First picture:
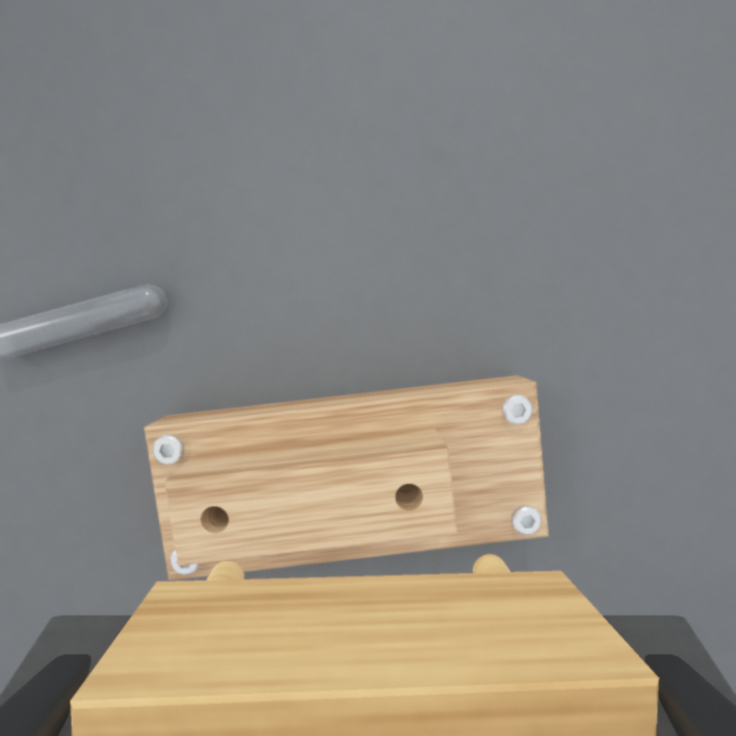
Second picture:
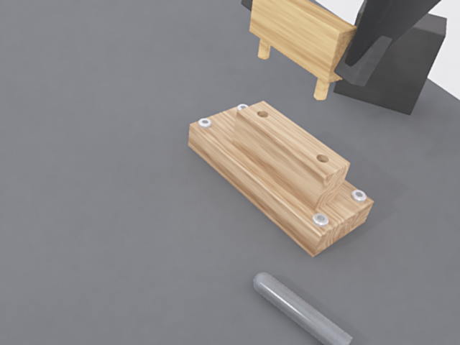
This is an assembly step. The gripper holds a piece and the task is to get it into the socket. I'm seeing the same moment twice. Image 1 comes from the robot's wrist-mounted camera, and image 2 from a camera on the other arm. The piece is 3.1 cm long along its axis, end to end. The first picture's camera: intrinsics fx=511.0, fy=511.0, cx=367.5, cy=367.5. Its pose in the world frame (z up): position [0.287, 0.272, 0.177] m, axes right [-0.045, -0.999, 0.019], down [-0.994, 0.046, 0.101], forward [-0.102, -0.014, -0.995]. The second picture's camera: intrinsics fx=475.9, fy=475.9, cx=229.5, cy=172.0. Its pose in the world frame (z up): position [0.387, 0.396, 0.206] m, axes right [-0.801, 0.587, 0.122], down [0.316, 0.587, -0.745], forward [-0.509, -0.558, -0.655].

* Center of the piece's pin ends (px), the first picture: (359, 571)
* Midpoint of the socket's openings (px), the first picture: (312, 508)
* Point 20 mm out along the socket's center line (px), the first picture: (300, 556)
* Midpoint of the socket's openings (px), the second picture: (291, 135)
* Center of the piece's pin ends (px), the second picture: (289, 76)
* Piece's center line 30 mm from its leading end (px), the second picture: (302, 7)
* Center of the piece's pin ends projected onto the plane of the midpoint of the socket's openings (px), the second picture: (278, 124)
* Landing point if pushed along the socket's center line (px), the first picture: (359, 508)

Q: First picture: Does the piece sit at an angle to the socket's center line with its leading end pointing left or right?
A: Left

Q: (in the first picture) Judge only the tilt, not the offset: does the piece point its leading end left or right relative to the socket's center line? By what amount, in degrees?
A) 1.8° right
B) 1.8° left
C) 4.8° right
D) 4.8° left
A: B

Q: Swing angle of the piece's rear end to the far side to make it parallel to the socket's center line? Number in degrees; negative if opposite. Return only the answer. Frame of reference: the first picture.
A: 1.6

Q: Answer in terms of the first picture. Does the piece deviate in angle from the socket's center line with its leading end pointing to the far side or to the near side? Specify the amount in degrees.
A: Far side, 1.6°

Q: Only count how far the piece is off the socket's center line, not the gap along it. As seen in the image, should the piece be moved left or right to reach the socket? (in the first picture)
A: Left

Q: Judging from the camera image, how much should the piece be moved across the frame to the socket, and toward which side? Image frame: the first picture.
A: 9 mm toward the left

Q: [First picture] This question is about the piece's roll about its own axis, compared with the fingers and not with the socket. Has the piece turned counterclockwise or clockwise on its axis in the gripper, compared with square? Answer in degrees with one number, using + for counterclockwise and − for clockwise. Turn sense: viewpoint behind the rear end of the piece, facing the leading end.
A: 0.1

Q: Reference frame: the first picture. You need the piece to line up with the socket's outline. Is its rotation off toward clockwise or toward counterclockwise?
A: It's off toward clockwise.

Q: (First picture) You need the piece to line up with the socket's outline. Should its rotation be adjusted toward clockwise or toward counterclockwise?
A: It should be adjusted toward counterclockwise.
